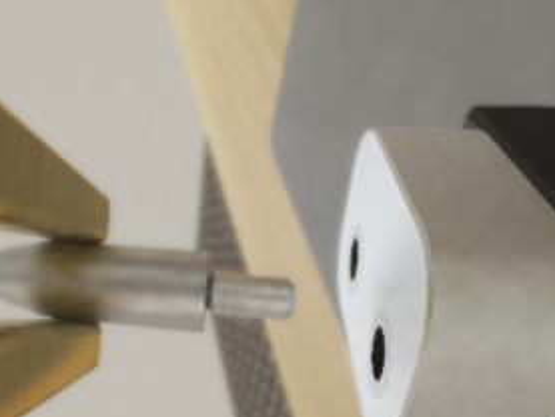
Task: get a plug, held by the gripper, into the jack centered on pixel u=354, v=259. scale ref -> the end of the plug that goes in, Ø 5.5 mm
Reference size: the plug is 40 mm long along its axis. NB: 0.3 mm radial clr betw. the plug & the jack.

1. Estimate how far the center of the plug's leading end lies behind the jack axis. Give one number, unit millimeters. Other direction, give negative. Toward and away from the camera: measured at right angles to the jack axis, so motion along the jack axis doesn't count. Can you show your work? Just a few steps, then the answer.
Tip at [293, 299], jack at [354, 259]
Gap along the axis ≈ 8.0 mm
Pushed straight in, it lands at [359, 304]
Its miss has a component of 8.8 px toward the viewer
Scale that way ≈ 1.66 px/mm
Offset = 8.8 / 1.66 = 5.3 mm
Final answer: -5.3
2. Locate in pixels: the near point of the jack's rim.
[359, 258]
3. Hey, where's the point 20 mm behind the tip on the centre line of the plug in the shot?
[139, 286]
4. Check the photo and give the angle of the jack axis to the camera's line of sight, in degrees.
79
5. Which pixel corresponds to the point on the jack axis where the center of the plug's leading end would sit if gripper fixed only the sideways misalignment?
[292, 255]
